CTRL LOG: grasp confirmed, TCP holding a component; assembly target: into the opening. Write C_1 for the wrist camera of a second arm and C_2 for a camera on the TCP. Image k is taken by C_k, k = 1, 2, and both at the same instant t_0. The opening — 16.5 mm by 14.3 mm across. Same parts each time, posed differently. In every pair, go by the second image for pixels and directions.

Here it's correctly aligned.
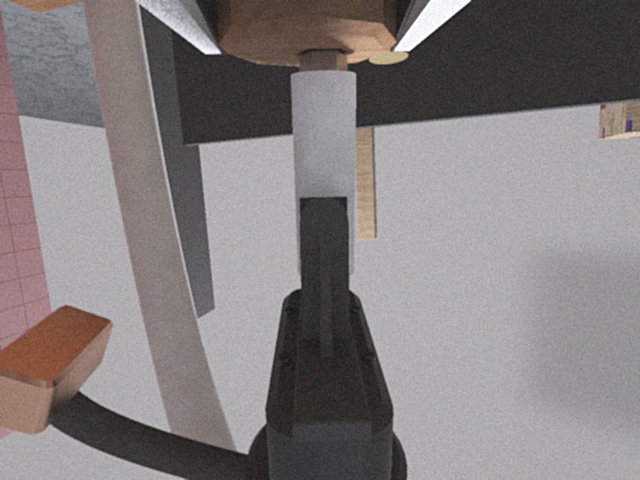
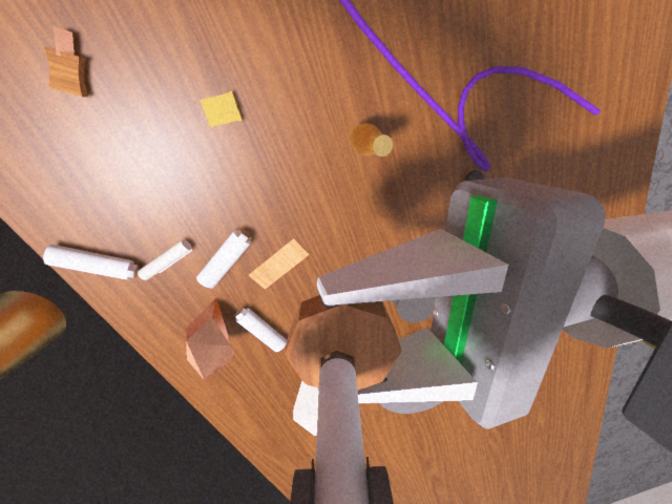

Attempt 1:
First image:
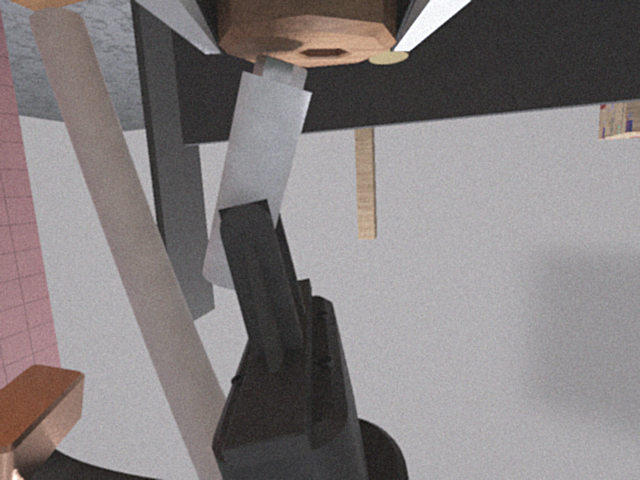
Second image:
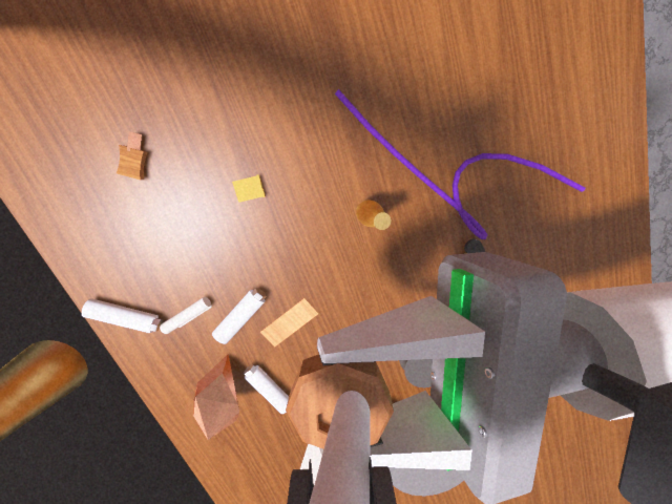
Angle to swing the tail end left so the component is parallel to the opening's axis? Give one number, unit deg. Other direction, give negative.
-5
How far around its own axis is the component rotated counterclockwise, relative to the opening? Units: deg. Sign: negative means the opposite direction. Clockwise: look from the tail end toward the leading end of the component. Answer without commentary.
0
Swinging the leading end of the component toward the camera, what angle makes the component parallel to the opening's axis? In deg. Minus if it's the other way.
17
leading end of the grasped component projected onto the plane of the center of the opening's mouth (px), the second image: [352, 402]
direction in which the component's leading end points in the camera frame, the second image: [0.12, 0.07, 0.99]

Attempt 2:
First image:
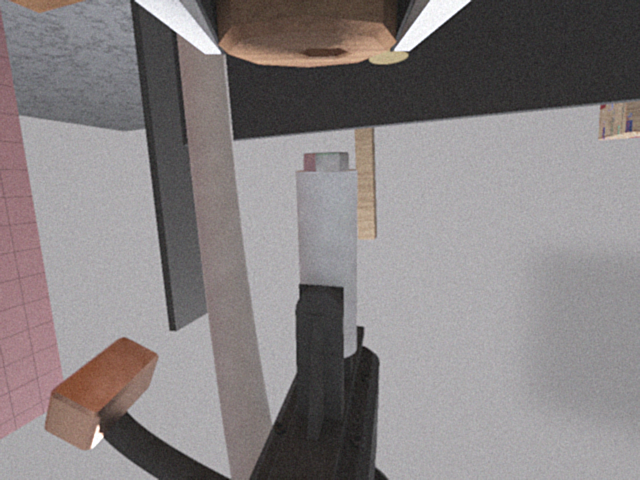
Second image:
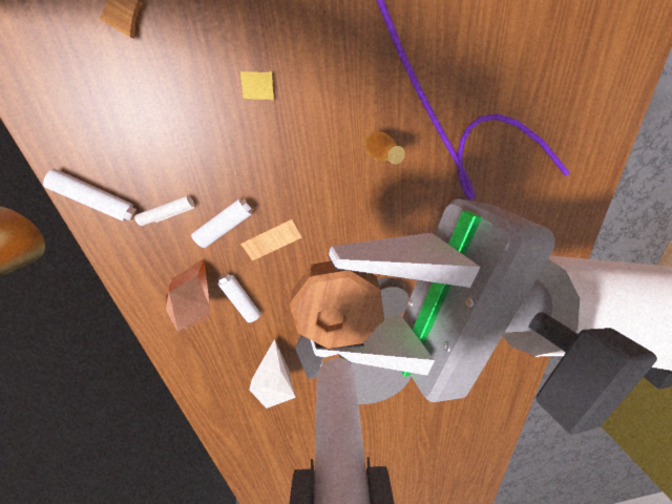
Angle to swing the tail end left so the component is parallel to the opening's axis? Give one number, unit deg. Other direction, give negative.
1
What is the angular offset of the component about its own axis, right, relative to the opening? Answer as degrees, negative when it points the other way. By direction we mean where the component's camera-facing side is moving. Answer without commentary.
1
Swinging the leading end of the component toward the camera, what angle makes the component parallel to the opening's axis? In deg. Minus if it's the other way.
-1
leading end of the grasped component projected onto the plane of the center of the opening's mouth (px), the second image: [334, 322]
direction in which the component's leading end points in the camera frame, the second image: [-0.04, -0.43, 0.90]

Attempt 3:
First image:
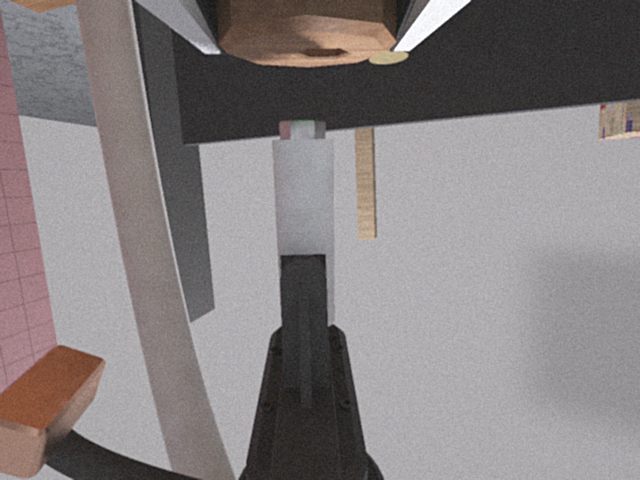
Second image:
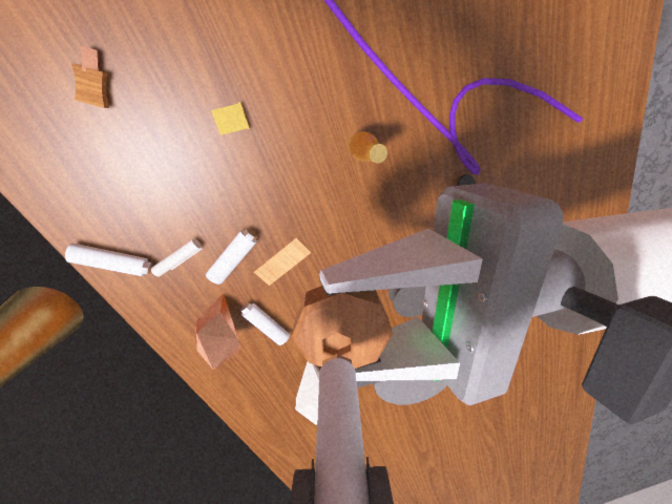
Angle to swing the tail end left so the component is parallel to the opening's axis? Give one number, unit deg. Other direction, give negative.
0
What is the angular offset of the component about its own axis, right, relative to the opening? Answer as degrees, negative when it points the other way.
0
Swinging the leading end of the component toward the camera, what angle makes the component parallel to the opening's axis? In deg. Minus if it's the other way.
0
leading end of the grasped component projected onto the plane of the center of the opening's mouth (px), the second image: [336, 335]
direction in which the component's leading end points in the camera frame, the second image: [-0.02, -0.42, 0.91]
